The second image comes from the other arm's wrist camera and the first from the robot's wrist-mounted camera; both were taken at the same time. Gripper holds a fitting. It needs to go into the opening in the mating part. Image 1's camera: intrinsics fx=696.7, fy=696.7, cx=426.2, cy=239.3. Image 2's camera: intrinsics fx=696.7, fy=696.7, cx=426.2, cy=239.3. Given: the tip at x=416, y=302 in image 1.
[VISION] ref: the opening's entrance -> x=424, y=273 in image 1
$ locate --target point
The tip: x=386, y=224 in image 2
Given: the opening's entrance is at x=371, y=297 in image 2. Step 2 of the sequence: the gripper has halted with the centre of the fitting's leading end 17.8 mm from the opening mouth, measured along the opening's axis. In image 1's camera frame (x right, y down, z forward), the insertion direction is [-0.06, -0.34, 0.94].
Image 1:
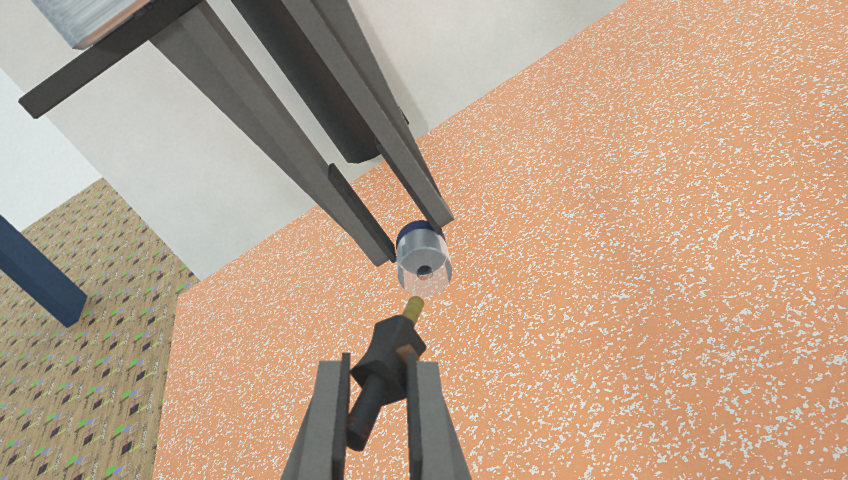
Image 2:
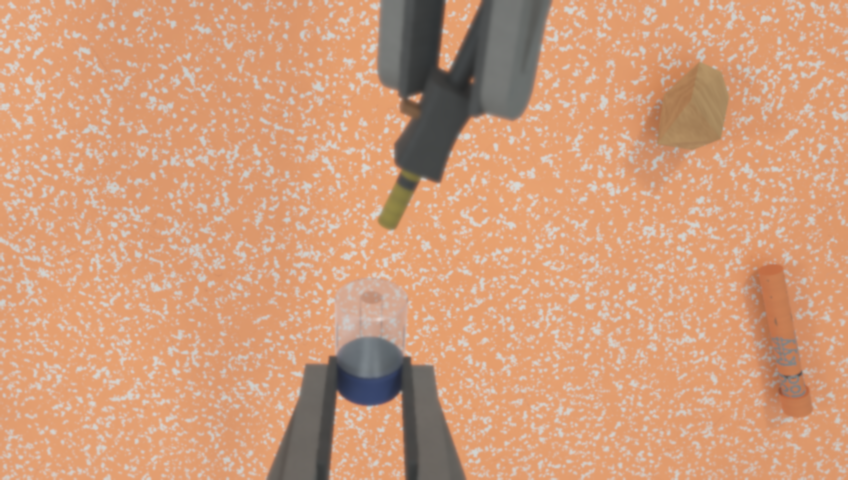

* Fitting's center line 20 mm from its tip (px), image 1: x=392, y=354
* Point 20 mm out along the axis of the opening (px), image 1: x=429, y=305
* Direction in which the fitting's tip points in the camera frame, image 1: [0.26, -0.50, 0.82]
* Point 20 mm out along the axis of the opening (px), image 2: x=373, y=209
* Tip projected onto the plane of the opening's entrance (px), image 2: x=384, y=301
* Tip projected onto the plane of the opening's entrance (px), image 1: x=413, y=273
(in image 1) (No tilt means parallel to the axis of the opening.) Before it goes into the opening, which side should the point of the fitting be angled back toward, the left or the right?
It should be angled back toward the left.
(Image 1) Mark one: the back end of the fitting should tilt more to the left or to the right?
right
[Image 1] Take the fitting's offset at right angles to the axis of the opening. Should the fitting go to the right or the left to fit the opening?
It should go to the right.
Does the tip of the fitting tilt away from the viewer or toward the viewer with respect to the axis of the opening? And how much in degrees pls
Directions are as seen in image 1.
10° toward
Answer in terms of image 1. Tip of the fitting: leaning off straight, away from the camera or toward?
Toward
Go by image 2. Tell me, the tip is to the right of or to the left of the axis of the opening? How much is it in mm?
2.5 mm right
